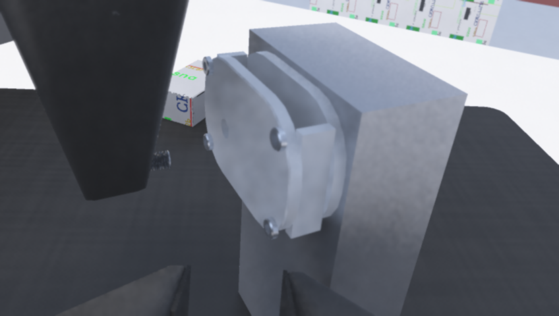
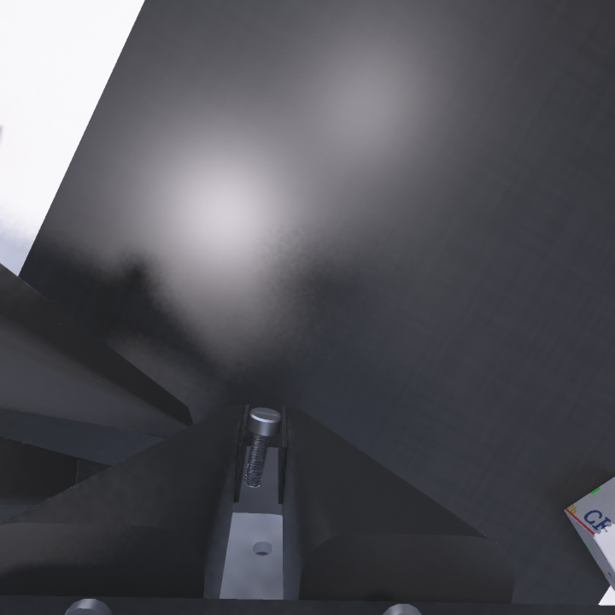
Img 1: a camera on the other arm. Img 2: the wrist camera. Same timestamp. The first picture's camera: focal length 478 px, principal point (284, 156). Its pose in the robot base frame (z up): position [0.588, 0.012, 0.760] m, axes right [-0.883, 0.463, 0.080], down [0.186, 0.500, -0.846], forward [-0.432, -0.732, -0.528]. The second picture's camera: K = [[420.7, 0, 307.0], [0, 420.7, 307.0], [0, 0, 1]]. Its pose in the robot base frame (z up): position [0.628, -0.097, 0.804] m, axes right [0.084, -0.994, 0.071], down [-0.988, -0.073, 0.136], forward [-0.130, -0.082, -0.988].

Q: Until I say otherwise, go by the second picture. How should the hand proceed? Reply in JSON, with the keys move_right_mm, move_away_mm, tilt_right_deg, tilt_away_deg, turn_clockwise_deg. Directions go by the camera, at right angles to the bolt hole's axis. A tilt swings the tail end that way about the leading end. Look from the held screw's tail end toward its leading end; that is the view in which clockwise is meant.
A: {"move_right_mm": 4.3, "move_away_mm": -4.0, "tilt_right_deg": -7, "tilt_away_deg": 0, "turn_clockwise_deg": 0}
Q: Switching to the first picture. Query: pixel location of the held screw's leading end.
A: (169, 159)
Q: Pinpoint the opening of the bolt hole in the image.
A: (224, 128)
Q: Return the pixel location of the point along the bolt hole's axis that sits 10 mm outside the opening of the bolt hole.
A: (191, 134)
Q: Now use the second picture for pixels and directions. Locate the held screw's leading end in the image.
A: (252, 482)
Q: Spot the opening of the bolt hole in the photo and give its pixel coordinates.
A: (262, 548)
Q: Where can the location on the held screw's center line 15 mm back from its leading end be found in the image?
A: (262, 434)
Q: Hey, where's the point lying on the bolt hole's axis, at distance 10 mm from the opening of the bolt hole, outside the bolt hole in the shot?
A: (265, 516)
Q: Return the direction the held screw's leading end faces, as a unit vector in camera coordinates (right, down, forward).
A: [-0.20, 0.97, 0.12]
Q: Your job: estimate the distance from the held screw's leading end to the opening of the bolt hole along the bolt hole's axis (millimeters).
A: 17.5
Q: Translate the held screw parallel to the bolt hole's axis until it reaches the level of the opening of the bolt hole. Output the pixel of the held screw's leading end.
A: (248, 538)
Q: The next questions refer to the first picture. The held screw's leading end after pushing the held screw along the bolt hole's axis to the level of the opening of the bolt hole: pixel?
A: (230, 147)
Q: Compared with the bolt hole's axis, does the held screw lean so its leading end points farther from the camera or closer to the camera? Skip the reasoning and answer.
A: Closer
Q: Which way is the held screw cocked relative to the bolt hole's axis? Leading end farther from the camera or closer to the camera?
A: Closer
